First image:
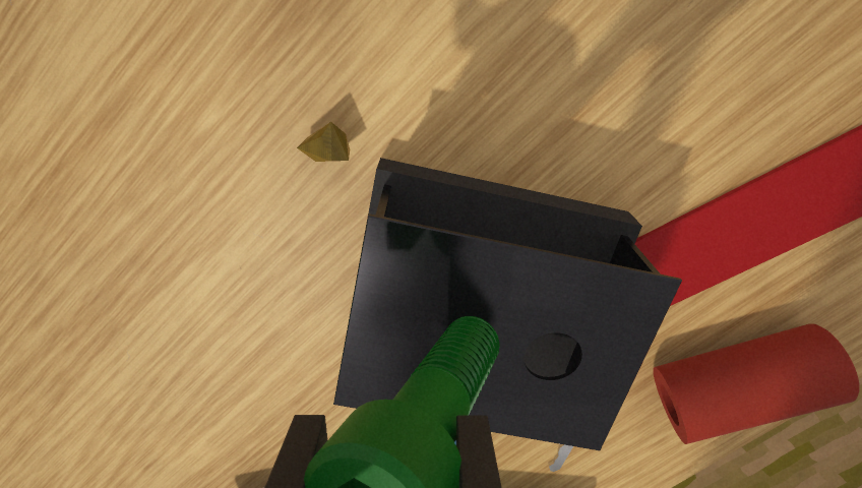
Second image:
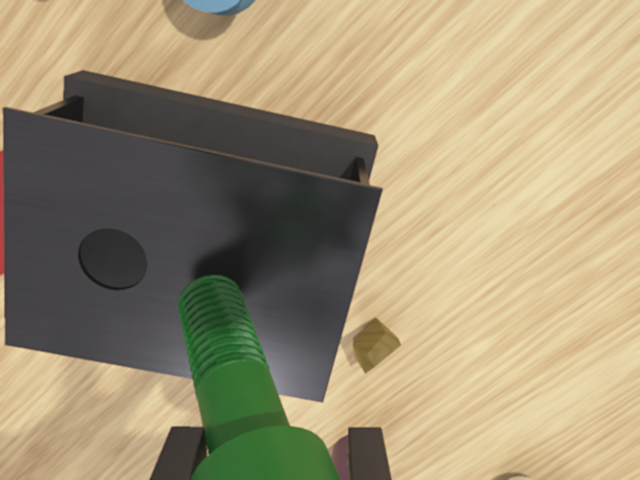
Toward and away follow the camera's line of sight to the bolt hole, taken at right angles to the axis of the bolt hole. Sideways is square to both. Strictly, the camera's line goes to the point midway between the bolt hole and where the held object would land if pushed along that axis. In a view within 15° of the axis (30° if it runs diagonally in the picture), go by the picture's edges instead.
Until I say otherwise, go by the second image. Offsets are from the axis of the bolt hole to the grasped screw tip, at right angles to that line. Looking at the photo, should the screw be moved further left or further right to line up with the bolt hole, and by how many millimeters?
Further left, 31 mm

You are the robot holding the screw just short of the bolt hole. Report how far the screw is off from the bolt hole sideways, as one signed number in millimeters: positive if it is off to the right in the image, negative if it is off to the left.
+31 mm

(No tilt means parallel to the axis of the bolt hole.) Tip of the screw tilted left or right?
Left

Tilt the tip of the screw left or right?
Right
